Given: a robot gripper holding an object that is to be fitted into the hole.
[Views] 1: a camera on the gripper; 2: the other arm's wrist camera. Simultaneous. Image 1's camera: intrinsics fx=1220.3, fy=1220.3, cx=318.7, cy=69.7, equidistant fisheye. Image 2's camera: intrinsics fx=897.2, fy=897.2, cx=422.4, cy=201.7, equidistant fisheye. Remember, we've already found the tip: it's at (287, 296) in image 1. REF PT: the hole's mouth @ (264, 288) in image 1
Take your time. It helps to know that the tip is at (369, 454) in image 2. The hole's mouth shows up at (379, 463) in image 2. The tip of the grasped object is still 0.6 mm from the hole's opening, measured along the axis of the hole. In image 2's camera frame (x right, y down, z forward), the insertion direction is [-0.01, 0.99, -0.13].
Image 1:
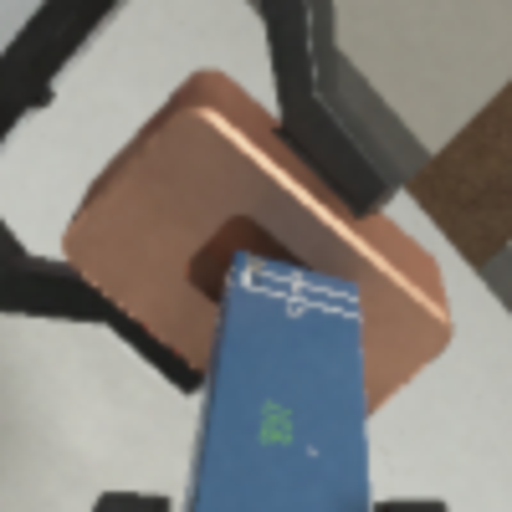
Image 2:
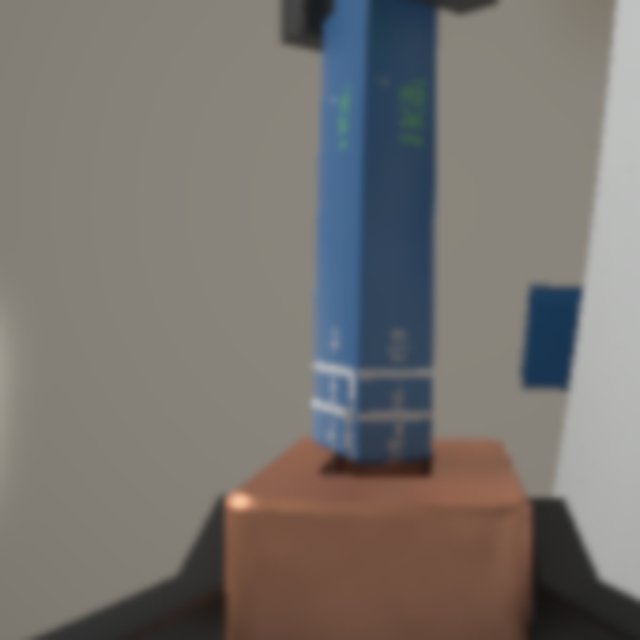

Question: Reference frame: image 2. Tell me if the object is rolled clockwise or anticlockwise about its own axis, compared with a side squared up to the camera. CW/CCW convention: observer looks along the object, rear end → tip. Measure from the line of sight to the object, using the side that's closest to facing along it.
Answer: anticlockwise
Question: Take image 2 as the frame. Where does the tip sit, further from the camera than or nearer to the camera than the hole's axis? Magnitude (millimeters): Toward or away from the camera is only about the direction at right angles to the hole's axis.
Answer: 3 mm further
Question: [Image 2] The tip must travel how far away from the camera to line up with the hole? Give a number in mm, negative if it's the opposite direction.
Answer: -3
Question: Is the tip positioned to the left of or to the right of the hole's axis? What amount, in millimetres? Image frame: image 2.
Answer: 1 mm left
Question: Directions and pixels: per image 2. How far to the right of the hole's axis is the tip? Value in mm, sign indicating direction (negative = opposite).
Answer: -1
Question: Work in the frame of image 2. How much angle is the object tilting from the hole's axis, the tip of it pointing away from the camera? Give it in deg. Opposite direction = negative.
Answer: 0
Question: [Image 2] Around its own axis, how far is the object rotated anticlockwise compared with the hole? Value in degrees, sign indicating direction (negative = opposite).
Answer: 26
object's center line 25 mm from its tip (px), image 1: (282, 383)
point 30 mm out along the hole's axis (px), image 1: (252, 394)
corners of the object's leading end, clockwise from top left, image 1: (239, 253), (352, 285), (334, 336), (223, 306)
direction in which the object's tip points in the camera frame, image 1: [0.00, -0.26, 0.97]
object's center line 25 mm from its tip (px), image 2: (372, 262)
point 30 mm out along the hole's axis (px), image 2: (383, 226)
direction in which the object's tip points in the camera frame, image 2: [-0.01, 0.99, -0.13]
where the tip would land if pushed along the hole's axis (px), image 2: (369, 458)
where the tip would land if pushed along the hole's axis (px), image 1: (288, 294)
